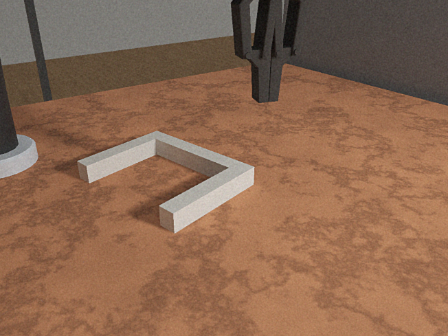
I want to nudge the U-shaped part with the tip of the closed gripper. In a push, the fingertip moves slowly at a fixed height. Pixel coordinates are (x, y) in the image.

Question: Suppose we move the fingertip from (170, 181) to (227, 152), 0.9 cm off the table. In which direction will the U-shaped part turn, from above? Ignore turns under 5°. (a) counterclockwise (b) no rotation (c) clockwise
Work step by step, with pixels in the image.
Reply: In the image, it goes mostly right.
The center of mass is at (175, 167).
The push's line passes below the center of mass.
Pushing right, below the center of mass, turns it counterclockwise.
Answer: a
